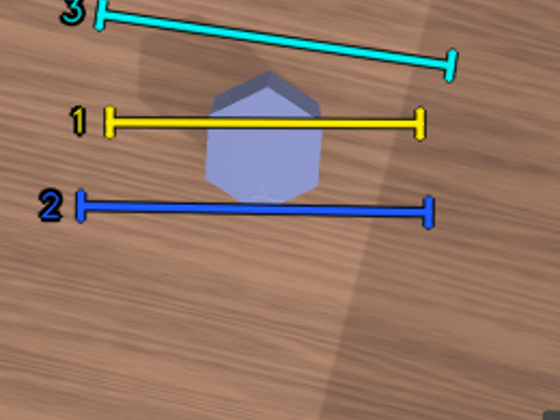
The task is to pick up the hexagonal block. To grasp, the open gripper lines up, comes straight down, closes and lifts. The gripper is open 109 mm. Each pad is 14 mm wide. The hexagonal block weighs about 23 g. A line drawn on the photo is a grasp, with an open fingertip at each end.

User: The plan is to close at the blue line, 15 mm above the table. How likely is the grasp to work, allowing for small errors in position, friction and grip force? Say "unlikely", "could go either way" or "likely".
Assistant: unlikely
